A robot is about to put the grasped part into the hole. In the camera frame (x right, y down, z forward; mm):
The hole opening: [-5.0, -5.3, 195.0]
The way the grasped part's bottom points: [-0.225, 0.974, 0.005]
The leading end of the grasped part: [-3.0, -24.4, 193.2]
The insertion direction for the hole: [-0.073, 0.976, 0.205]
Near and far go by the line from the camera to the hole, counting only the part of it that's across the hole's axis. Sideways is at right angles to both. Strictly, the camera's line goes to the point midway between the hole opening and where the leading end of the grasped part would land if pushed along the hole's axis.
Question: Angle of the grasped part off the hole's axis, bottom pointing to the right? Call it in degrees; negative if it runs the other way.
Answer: -9
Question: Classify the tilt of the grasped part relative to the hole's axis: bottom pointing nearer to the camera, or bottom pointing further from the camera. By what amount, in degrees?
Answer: nearer, 11 degrees
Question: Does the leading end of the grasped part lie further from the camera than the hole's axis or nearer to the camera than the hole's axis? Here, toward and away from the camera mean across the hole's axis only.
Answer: further
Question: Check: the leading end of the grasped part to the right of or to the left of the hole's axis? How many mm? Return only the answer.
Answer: right, 0.6 mm
